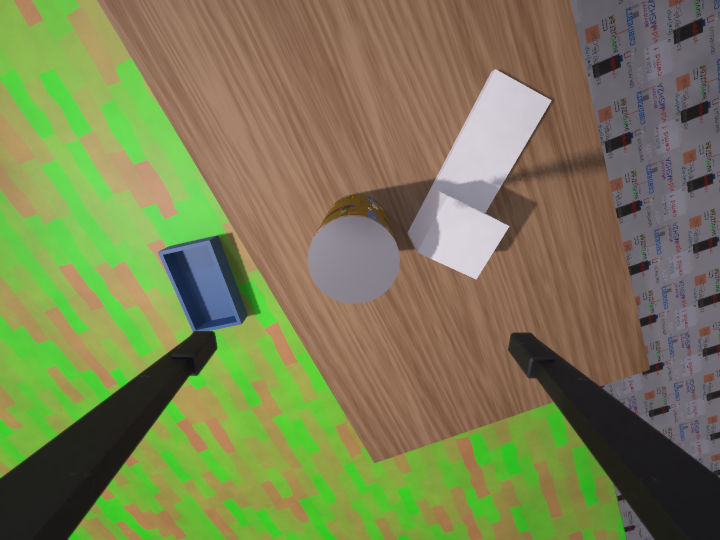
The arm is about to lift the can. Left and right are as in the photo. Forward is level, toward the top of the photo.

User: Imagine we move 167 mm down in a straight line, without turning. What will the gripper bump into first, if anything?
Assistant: Nothing
